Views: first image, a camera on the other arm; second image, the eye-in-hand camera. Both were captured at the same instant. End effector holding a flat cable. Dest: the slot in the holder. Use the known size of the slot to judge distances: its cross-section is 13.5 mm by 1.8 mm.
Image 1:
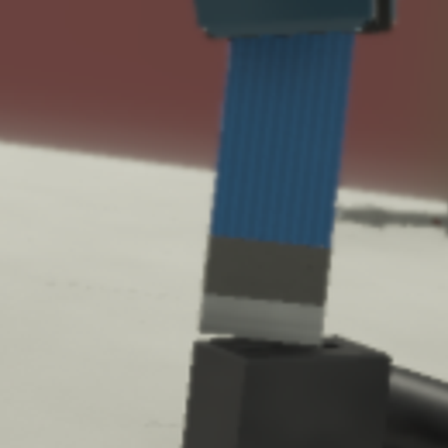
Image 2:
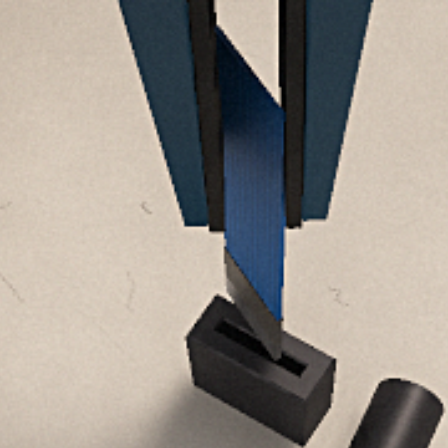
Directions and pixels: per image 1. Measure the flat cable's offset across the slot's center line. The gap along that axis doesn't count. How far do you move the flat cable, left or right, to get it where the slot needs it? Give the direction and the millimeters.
3.5 mm right
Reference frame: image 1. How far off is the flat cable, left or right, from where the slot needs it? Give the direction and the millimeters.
3.5 mm left
